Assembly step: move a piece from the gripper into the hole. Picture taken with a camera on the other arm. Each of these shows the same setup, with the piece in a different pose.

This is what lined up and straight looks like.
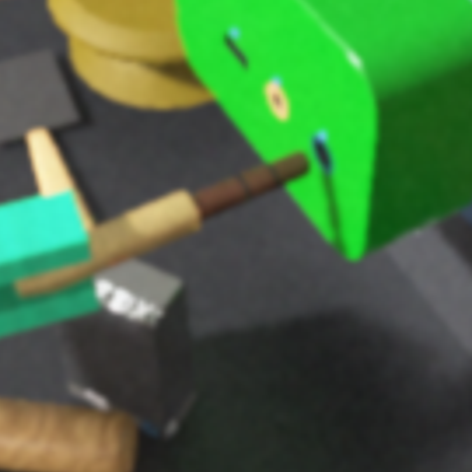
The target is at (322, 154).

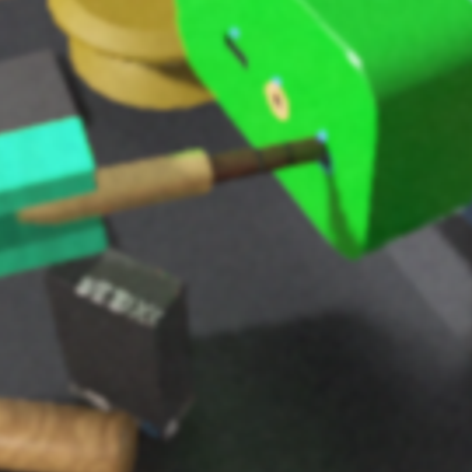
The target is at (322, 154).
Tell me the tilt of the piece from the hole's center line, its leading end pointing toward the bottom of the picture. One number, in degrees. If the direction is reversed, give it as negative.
10.2

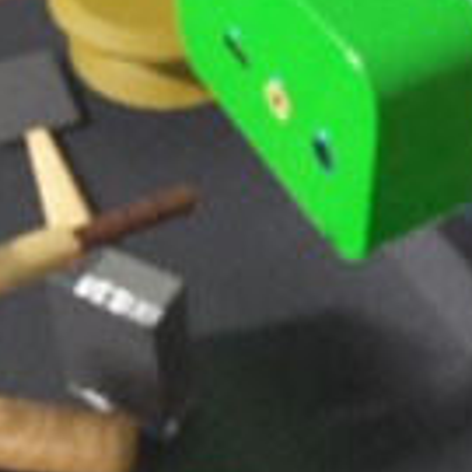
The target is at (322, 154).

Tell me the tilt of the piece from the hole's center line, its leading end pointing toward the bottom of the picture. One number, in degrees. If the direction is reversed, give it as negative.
1.6

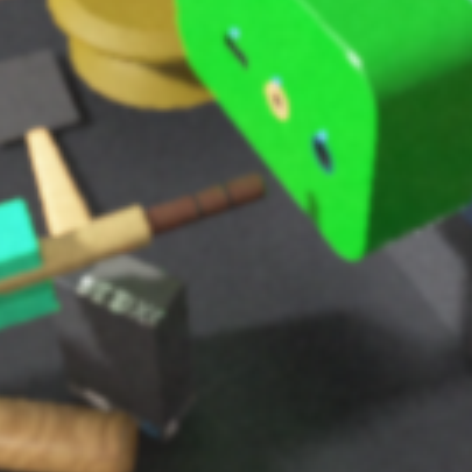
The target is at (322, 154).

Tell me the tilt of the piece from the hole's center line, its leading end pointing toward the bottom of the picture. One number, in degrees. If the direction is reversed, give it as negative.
3.9

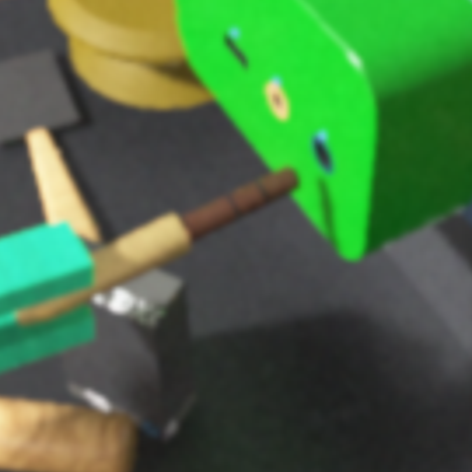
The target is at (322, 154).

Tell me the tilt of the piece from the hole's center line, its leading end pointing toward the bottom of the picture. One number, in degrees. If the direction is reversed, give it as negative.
-3.1

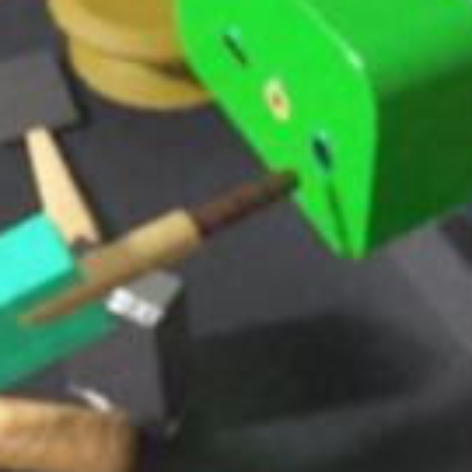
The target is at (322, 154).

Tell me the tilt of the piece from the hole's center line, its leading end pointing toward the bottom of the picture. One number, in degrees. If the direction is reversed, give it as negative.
-2.9

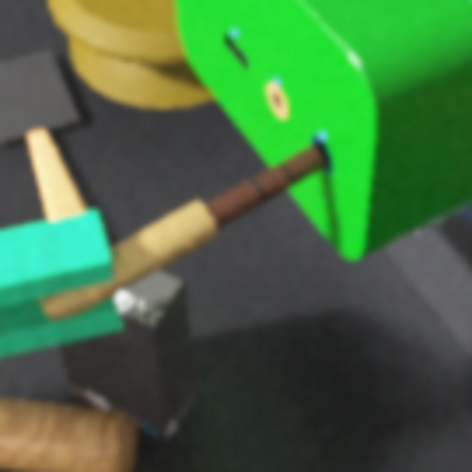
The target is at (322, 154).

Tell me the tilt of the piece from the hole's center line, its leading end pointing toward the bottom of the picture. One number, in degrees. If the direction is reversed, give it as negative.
-6.1

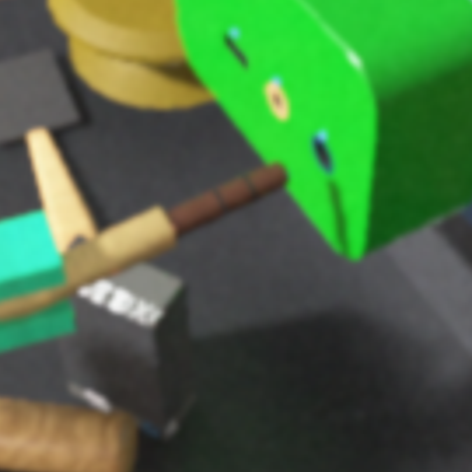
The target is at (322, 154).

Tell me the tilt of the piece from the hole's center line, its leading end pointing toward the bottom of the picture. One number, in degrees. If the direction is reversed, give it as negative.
-2.1
